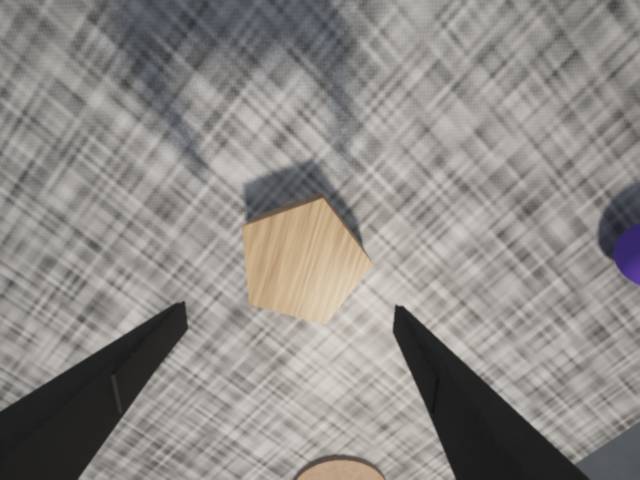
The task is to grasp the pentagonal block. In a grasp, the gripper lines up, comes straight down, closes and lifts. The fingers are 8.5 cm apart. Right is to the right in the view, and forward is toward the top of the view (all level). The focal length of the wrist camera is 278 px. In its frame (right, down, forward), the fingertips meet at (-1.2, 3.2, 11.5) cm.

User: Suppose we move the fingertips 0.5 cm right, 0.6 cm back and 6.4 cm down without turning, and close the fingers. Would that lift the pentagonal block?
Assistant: Yes

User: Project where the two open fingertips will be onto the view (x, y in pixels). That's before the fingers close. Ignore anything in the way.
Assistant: (242, 270) and (375, 272)

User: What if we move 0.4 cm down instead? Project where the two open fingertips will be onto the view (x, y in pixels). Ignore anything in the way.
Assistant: (191, 310) and (391, 313)

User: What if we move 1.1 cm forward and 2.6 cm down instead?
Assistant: (208, 268) and (381, 270)

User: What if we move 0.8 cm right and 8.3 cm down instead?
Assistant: (252, 253) and (373, 255)
